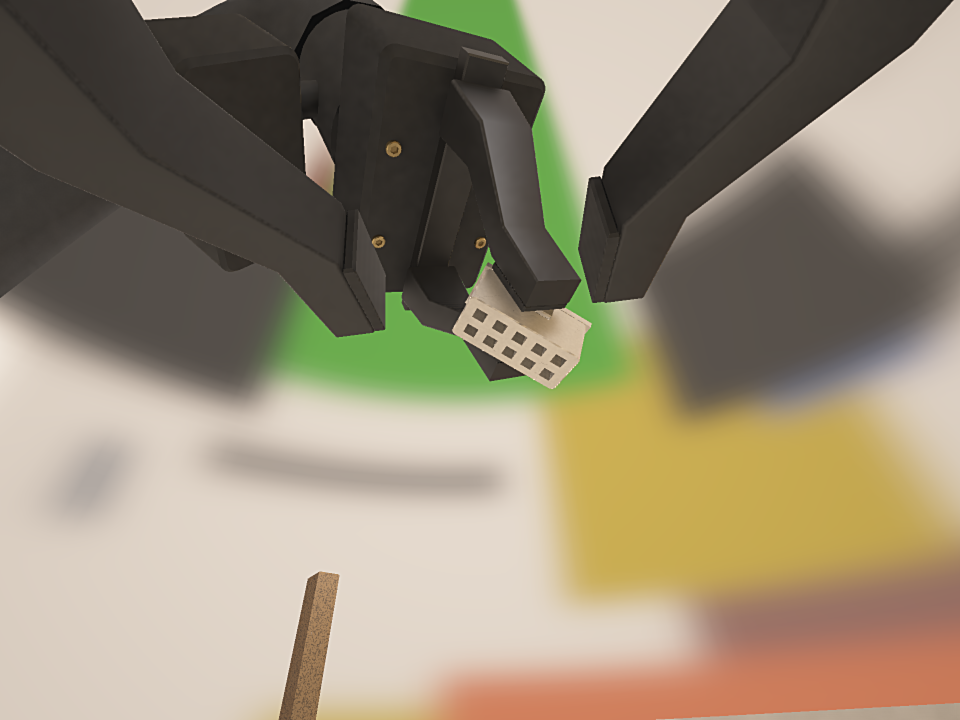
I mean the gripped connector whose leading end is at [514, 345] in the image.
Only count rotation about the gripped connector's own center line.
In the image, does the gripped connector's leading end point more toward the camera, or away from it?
toward
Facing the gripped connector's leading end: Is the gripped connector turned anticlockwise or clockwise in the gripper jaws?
clockwise
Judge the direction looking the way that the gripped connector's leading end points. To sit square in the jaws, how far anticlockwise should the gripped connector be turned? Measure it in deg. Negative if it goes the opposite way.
-7
